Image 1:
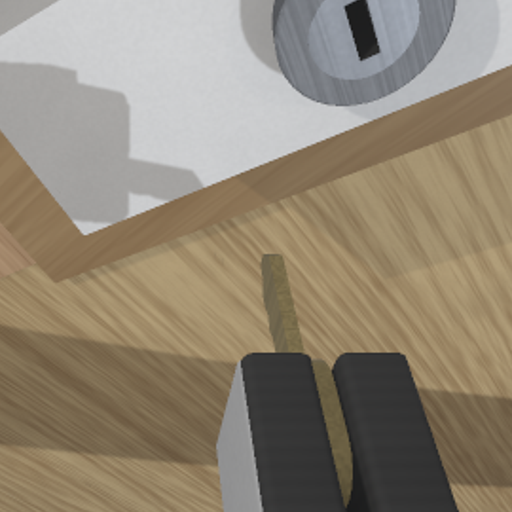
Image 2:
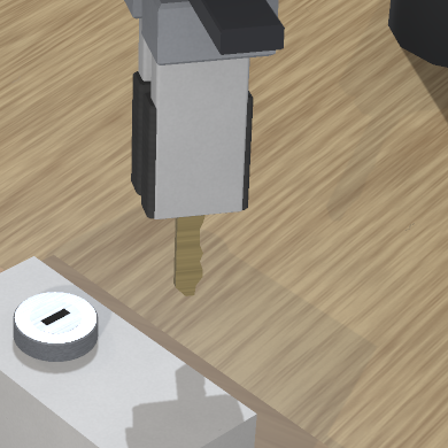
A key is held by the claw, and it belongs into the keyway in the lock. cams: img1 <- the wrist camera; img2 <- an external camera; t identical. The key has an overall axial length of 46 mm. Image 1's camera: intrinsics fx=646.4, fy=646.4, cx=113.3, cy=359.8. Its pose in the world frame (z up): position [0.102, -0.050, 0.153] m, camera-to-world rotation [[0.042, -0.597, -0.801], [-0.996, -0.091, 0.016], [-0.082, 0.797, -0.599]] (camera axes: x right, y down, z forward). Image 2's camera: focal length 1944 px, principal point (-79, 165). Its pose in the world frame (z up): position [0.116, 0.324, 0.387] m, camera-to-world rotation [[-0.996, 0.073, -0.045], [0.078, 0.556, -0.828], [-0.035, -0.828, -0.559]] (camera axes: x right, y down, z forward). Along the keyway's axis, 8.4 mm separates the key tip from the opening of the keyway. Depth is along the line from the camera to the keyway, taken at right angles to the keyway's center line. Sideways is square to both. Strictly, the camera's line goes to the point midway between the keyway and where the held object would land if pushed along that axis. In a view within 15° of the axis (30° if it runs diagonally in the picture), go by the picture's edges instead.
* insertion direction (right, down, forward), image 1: [0.08, -0.80, 0.60]
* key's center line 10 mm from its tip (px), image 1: (277, 304)
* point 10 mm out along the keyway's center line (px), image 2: (55, 287)
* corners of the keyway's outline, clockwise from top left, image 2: (40, 321), (64, 308), (70, 313), (46, 325)
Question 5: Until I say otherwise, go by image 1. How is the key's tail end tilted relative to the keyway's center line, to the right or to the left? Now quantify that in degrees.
4° right
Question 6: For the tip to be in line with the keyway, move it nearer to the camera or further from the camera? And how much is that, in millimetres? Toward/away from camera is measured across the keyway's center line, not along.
29.6 mm nearer
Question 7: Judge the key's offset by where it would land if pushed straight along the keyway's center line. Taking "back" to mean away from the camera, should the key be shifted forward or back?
forward
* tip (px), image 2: (188, 293)
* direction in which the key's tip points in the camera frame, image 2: [0.04, 0.87, 0.49]
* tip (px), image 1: (268, 259)
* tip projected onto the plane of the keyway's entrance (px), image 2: (187, 318)
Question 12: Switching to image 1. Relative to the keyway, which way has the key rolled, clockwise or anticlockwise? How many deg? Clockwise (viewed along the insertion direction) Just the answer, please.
30° clockwise
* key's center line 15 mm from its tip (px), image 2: (190, 244)
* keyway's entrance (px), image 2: (55, 317)
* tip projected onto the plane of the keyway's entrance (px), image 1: (265, 225)
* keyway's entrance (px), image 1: (362, 29)
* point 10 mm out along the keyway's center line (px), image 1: (374, 69)
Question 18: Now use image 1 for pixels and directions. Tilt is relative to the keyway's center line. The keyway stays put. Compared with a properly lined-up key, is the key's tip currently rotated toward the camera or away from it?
The tip is rotated 2° toward the camera.
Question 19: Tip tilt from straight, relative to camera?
2° toward the camera.
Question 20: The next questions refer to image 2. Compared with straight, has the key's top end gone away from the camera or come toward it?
Away
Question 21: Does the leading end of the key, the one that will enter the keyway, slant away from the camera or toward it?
toward
